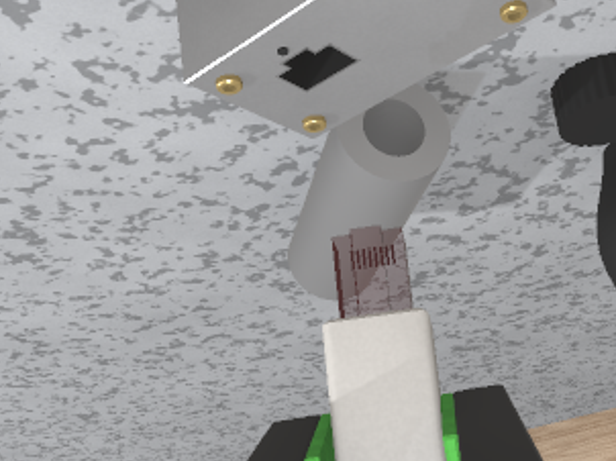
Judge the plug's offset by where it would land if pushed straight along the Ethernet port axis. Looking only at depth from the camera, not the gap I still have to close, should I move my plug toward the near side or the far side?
Toward the far side.
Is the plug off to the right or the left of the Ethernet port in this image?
The right
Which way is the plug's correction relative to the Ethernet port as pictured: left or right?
Left
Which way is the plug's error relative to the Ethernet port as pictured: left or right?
Right
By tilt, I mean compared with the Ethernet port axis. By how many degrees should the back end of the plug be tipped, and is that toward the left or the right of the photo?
2°, toward the right.
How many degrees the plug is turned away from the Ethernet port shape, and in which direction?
32° clockwise
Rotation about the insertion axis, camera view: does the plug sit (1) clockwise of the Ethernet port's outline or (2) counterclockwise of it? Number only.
1
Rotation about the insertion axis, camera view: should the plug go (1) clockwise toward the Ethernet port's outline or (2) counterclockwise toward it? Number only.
2
